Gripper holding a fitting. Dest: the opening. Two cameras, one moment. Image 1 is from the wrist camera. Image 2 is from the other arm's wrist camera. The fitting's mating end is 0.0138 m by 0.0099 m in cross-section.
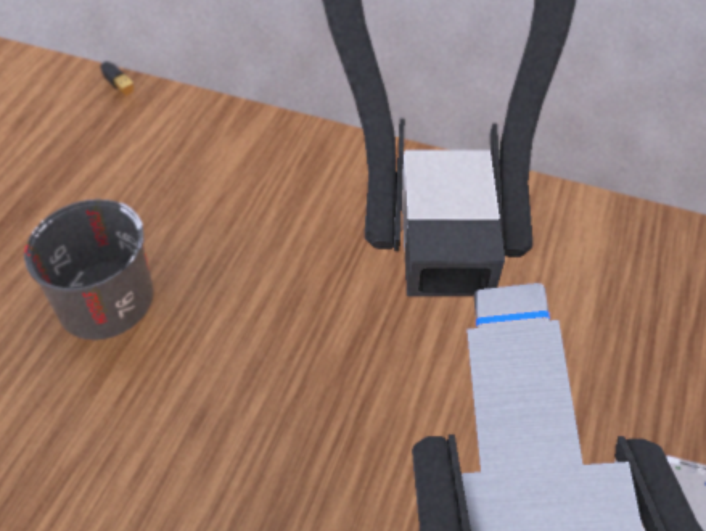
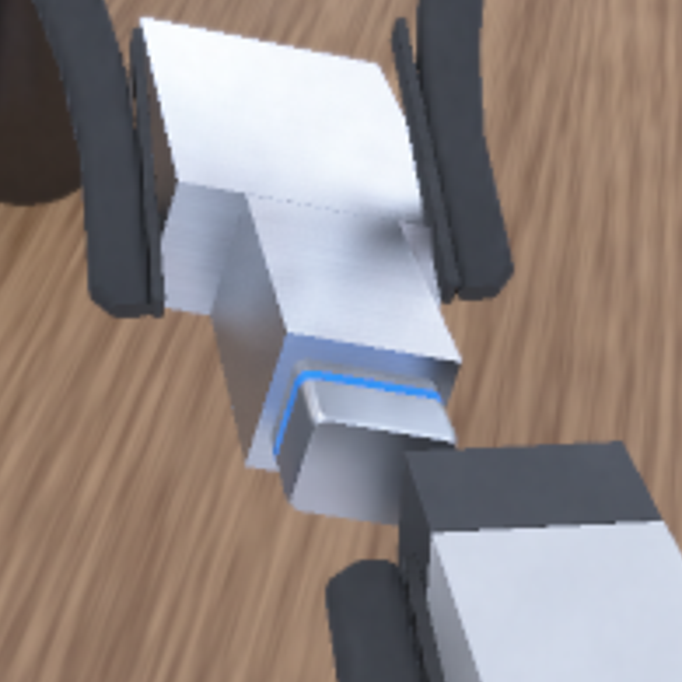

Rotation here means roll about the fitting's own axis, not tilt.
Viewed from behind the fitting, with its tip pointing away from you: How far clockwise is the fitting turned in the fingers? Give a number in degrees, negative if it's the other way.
-14.9
